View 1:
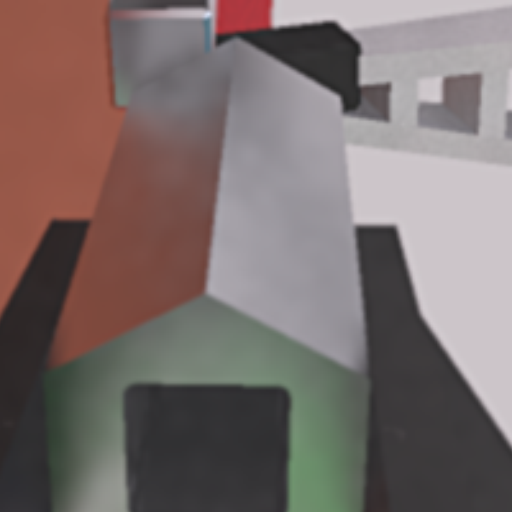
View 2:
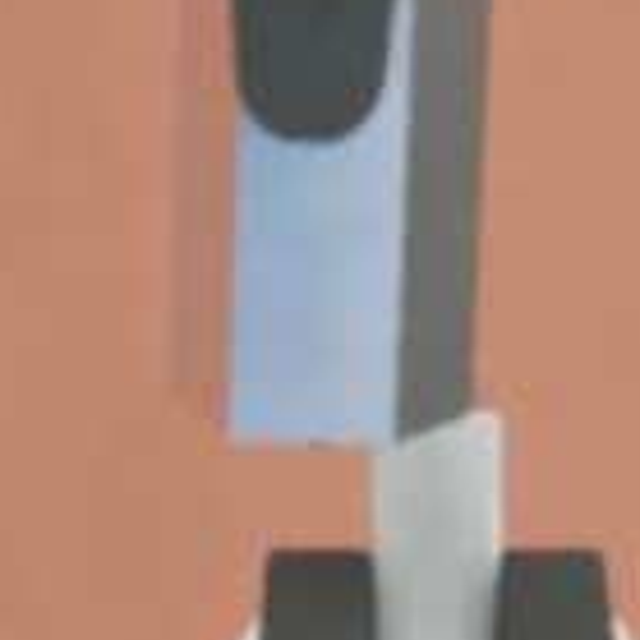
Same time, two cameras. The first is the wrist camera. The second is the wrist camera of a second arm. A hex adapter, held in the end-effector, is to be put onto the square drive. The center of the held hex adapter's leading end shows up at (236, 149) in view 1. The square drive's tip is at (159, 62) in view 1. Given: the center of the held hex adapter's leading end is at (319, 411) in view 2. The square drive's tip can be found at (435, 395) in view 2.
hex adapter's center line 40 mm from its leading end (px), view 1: (214, 376)
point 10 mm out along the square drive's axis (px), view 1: (153, 104)
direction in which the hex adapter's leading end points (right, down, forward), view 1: [-0.01, -0.43, 0.90]
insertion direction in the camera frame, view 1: [-0.05, -0.46, 0.88]
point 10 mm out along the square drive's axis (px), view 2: (435, 264)
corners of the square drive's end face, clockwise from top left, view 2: (379, 380), (488, 380), (493, 411), (379, 411)
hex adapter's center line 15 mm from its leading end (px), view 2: (327, 205)
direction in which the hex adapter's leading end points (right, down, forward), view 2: [-0.04, 0.99, 0.12]
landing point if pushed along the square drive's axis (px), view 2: (319, 421)
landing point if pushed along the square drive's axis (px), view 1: (236, 146)
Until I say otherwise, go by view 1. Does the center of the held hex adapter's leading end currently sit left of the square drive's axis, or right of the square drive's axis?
right
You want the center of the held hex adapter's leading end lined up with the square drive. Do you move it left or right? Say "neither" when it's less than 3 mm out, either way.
left
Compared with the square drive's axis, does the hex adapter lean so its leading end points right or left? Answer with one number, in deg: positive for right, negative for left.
2
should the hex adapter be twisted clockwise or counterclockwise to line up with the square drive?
counterclockwise
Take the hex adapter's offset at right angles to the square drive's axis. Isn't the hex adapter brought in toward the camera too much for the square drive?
No
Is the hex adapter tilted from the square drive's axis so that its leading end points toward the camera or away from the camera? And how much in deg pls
away, 2°
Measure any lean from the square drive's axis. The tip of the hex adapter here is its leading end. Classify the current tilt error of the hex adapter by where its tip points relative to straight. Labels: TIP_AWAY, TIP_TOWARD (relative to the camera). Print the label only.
TIP_AWAY
